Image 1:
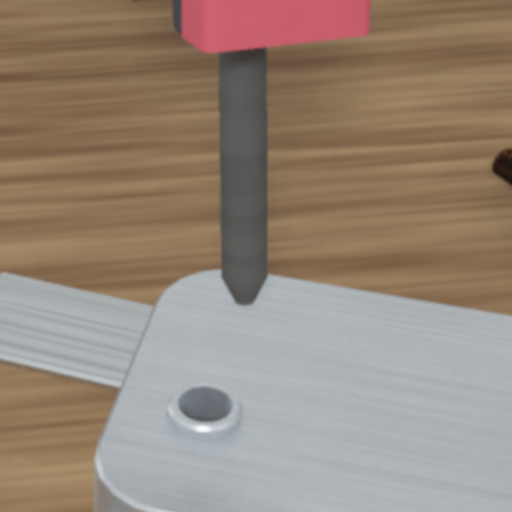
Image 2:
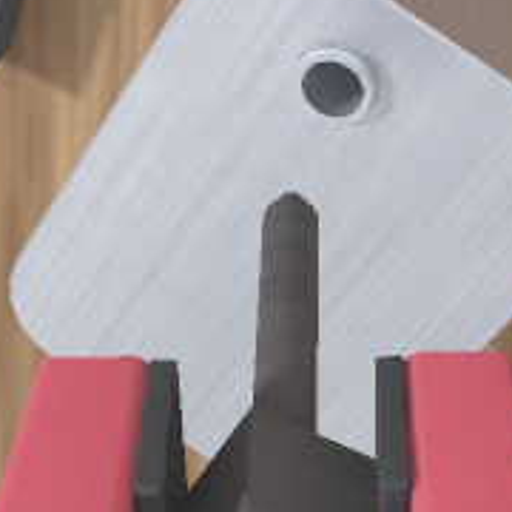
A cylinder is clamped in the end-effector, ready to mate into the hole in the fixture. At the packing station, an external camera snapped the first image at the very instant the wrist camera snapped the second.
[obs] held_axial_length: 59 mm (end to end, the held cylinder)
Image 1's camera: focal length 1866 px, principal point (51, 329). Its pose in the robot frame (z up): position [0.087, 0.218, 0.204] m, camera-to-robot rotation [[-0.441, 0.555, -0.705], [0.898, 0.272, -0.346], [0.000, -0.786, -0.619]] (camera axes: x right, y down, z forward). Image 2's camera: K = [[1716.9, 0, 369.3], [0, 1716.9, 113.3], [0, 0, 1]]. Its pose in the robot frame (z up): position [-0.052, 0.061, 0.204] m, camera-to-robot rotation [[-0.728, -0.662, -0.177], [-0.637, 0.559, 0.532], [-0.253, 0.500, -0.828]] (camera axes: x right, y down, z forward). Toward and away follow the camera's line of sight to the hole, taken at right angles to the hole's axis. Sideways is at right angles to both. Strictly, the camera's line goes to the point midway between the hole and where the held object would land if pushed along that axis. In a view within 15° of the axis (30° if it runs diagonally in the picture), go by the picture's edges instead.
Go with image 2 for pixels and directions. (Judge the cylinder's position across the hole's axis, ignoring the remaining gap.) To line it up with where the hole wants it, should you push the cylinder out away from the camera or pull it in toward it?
Pull in
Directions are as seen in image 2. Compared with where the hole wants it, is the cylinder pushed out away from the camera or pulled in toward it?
Pushed out
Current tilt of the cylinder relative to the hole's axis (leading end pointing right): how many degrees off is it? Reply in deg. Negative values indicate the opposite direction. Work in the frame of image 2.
-15
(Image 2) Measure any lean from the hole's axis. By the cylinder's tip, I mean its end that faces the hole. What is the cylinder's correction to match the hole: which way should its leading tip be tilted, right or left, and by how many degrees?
Right, 15 degrees
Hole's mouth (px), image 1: (205, 404)
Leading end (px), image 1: (244, 301)
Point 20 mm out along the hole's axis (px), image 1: (213, 274)
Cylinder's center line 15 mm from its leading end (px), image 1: (243, 182)
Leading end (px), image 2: (291, 200)
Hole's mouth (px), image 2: (332, 89)
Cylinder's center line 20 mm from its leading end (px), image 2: (287, 331)
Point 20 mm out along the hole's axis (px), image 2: (275, 192)
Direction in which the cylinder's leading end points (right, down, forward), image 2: [-0.02, -0.54, 0.84]
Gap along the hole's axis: 15.1 mm
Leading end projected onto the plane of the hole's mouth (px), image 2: (332, 123)
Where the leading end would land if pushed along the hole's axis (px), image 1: (236, 398)
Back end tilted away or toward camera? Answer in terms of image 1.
away
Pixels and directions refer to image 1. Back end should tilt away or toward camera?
toward
